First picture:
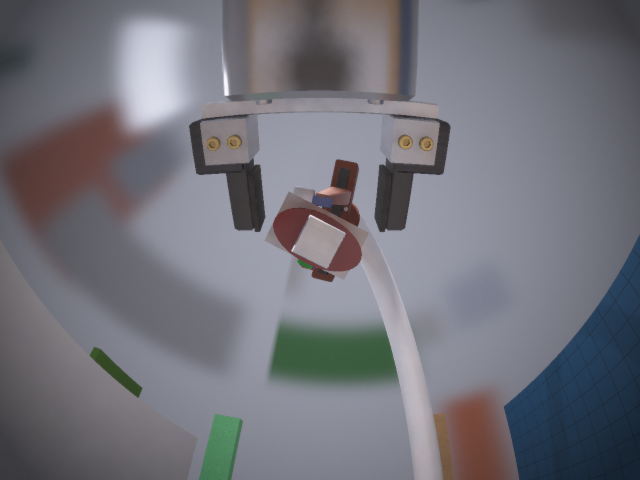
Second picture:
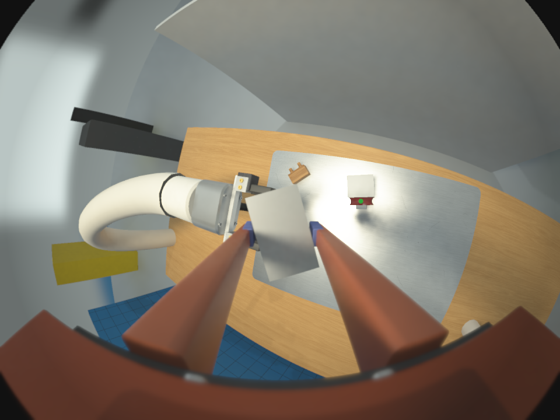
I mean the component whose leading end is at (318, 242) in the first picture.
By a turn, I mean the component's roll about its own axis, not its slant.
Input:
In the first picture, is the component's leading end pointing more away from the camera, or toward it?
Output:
Toward
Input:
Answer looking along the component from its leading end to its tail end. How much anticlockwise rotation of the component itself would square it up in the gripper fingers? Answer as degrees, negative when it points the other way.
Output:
16
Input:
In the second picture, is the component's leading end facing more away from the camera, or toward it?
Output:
Away
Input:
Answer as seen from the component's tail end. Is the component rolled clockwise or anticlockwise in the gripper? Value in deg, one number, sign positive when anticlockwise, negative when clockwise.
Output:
16
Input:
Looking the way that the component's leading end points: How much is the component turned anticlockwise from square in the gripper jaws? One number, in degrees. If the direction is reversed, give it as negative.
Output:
16
